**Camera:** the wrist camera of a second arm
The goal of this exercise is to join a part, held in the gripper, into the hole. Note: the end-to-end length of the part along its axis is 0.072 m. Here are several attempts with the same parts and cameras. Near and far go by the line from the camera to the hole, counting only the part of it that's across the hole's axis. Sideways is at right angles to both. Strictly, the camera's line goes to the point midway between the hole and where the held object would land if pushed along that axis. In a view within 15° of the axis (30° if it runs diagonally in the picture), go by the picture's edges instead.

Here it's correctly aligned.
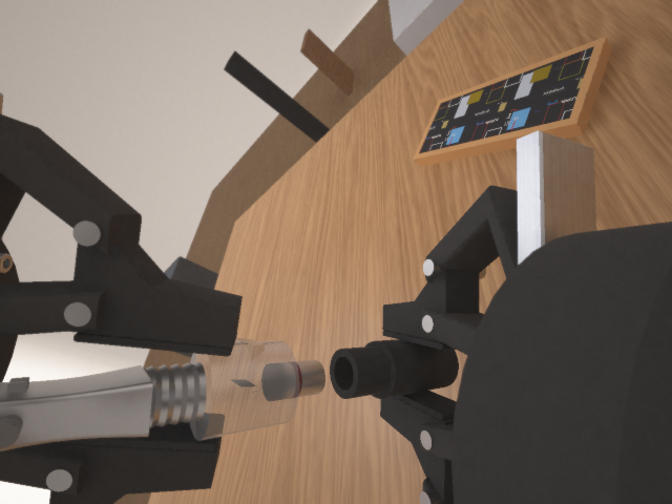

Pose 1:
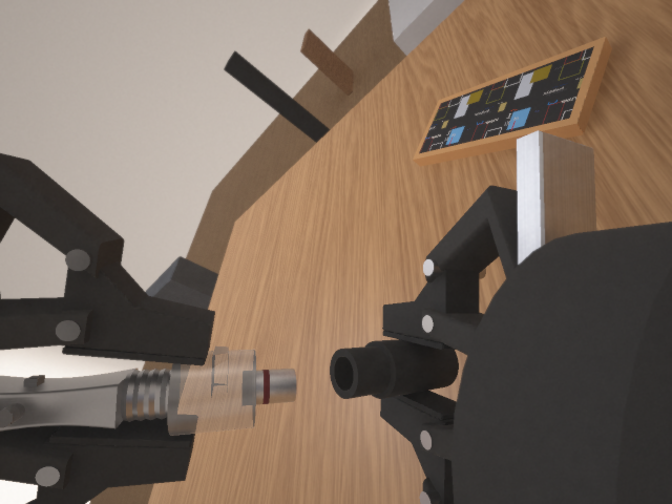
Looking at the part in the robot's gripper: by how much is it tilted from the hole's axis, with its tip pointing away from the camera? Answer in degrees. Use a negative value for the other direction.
-19
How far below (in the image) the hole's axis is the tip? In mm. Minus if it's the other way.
+1.3
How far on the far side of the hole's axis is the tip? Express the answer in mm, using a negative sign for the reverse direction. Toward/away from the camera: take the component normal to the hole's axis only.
+7.3
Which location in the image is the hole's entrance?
x=343, y=373

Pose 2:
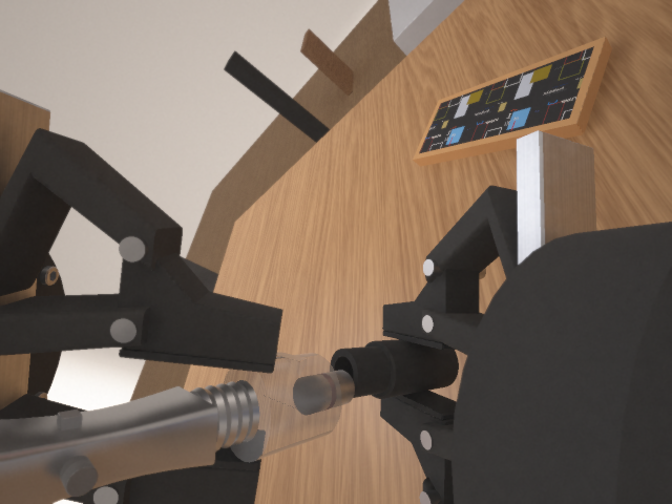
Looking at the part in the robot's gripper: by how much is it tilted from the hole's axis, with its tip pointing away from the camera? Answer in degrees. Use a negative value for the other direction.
+10
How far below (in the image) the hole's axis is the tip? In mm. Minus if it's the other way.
+3.4
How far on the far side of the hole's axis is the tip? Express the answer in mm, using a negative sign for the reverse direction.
-2.0
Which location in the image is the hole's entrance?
x=343, y=373
